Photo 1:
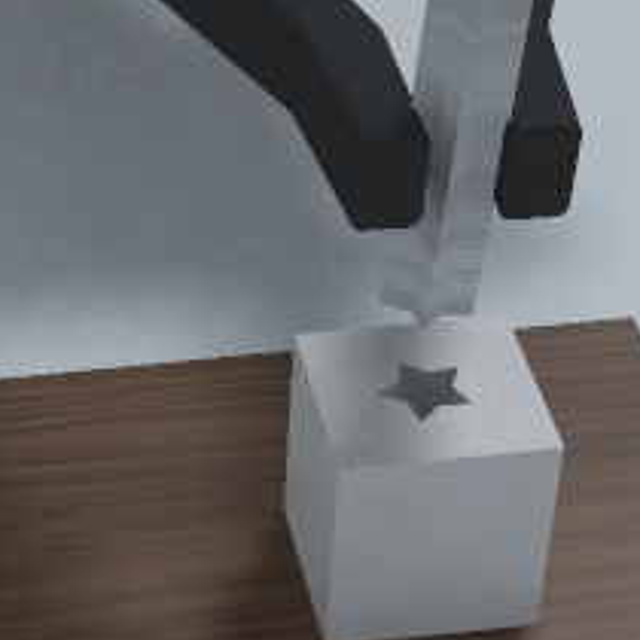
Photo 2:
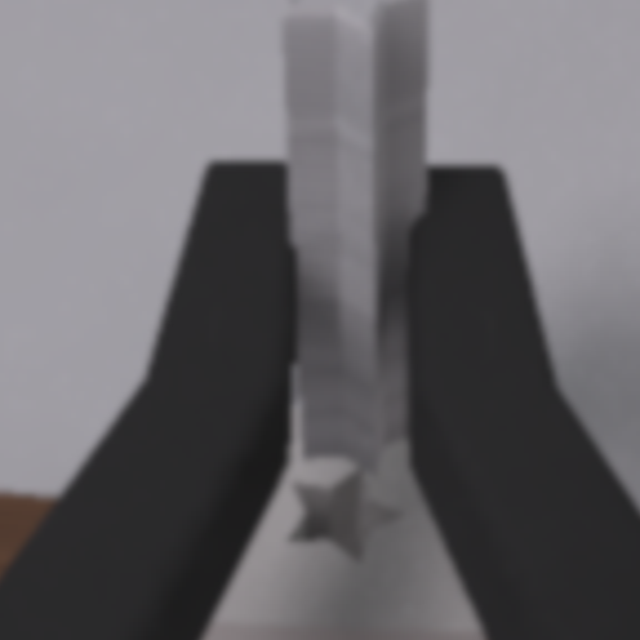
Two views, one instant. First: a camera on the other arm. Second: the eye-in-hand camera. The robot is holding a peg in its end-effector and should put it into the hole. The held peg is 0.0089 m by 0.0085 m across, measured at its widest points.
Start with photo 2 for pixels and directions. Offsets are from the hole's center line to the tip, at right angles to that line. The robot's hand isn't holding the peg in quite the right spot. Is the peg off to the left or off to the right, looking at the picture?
It's off to the right.
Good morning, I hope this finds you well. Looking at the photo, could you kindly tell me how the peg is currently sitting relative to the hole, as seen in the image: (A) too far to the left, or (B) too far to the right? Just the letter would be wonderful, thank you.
B
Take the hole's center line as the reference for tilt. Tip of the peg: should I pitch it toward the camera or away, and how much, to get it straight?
Away, 2°
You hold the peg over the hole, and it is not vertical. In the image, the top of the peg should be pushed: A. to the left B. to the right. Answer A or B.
B
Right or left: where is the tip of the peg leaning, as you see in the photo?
right
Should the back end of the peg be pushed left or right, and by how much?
Right, 3°
